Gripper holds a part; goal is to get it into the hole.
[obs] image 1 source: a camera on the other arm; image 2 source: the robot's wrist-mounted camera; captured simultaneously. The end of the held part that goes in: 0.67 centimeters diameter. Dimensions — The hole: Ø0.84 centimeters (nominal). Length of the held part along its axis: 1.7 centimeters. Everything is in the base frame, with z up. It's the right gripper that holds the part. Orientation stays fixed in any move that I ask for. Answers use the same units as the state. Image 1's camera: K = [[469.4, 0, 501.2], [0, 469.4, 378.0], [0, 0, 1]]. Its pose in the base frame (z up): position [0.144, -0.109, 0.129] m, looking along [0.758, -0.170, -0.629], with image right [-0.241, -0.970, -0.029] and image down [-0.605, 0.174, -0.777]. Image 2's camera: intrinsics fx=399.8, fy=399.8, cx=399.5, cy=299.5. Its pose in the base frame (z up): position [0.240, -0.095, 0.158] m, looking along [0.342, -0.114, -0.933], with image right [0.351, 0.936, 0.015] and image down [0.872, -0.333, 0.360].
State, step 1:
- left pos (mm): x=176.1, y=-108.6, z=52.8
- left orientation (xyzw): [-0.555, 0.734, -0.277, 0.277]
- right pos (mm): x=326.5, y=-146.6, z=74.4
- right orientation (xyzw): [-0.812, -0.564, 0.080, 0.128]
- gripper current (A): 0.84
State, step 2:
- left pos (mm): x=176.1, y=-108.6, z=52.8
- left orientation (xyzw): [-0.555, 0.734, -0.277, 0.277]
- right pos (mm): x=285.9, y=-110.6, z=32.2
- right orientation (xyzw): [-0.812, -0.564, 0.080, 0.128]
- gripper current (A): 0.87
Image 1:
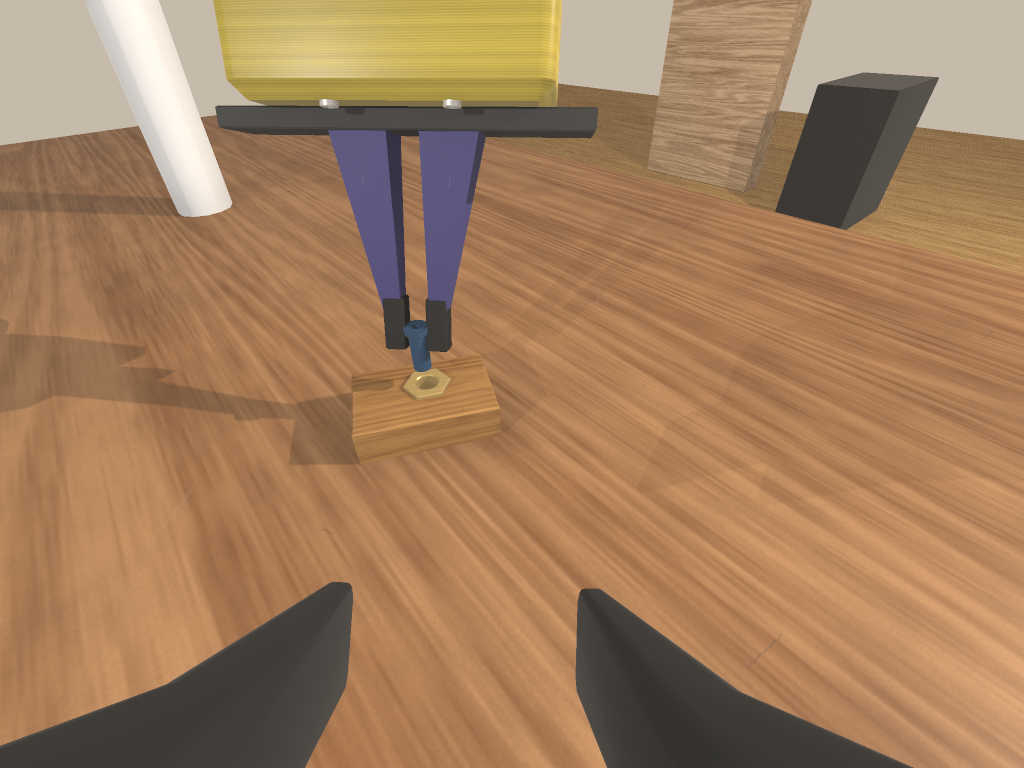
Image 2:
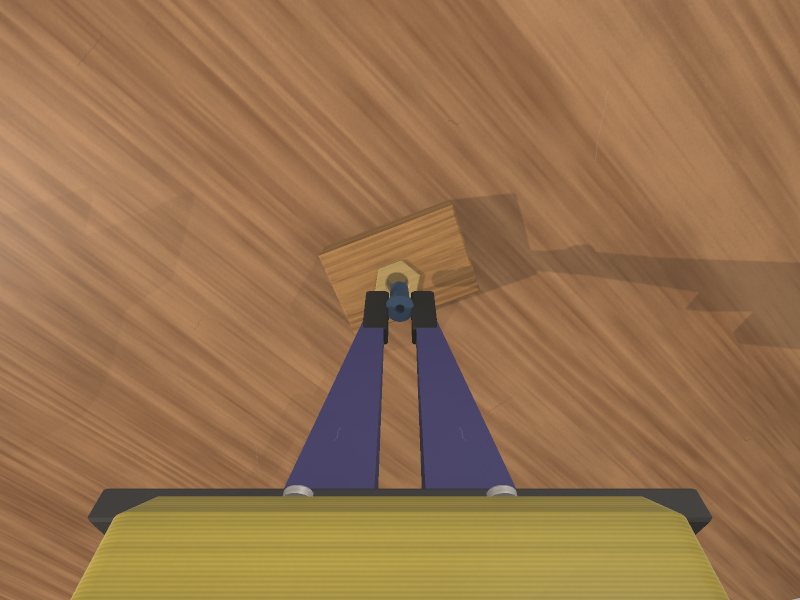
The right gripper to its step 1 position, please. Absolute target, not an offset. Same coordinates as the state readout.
x=326.5, y=-146.6, z=74.4
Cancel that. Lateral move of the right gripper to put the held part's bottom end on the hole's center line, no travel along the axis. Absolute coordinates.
x=285.7, y=-111.2, z=32.2
